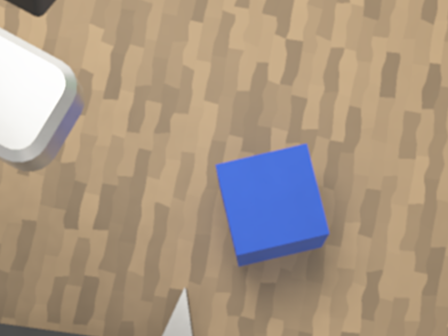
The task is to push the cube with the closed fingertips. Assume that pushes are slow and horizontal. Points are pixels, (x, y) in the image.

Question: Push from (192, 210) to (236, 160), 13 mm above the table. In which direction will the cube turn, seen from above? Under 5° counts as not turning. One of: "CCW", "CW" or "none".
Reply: CW
